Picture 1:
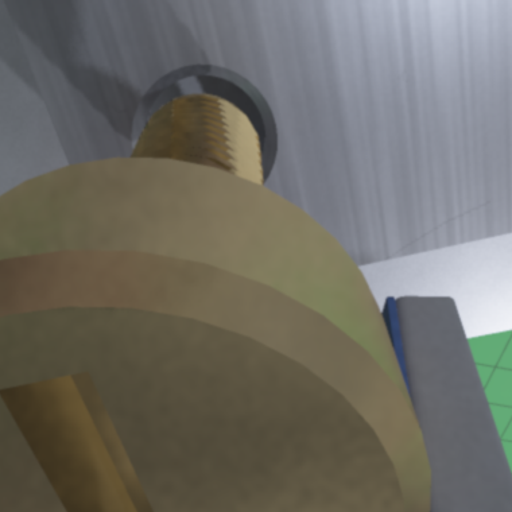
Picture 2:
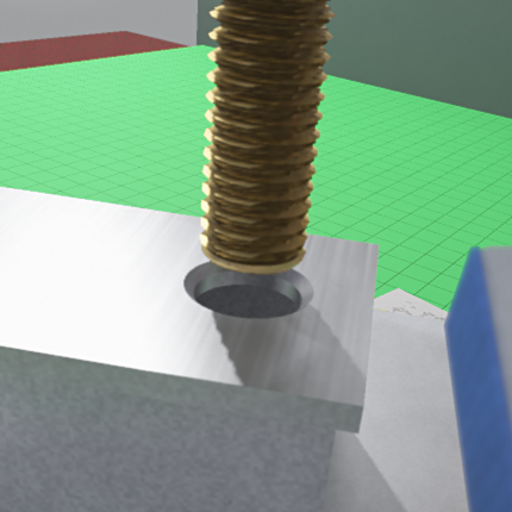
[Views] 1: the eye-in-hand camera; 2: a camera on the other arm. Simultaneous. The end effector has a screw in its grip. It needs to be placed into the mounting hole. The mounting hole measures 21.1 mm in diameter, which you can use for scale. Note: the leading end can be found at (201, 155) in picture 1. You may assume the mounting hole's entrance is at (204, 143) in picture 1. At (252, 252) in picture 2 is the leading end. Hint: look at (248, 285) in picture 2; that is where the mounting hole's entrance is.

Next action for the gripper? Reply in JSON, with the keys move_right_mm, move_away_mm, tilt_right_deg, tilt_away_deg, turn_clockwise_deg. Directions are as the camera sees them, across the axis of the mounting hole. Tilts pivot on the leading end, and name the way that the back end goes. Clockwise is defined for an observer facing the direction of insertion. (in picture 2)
{"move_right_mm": -0.2, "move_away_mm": 0.2, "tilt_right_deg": 0, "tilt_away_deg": 0, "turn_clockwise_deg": 0}
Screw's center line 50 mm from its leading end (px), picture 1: (172, 307)
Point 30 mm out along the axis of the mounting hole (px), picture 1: (193, 207)
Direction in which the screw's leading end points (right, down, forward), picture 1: [0.00, -0.57, 0.82]
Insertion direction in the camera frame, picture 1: [0.00, -0.57, 0.82]
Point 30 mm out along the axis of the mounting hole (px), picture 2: (261, 130)
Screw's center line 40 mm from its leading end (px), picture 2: (272, 24)
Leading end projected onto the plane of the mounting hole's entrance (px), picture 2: (249, 286)
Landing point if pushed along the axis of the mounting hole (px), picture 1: (203, 142)
